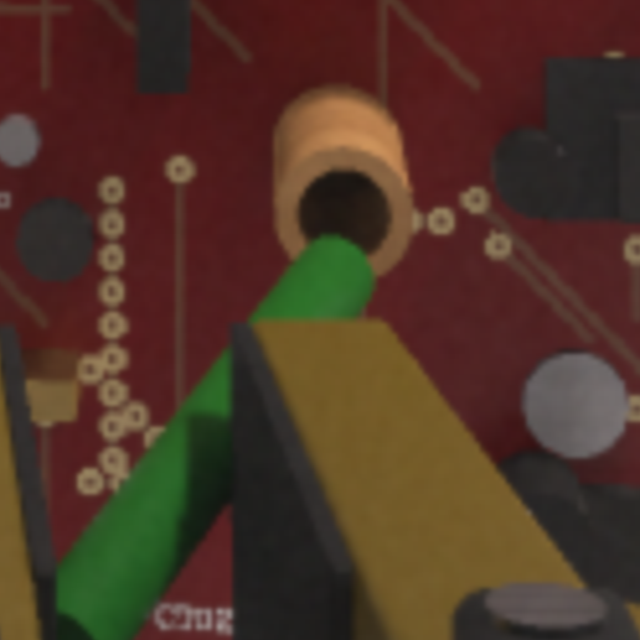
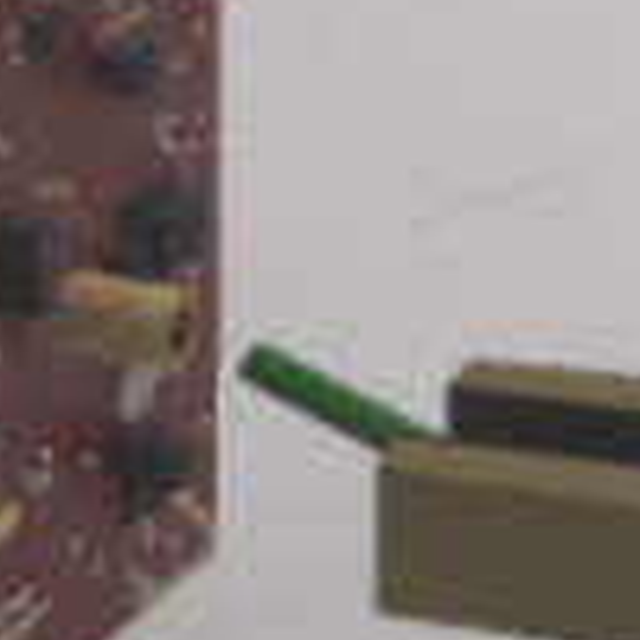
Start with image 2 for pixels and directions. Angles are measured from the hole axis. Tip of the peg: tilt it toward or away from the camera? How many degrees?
Toward, 13°

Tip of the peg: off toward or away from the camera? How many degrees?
Away, 13°

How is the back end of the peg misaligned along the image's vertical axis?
Tilted down

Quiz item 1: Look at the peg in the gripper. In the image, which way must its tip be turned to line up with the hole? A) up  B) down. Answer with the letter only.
B

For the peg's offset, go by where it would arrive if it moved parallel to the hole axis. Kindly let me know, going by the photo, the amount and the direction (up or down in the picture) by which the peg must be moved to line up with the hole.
Up, 1.3 mm
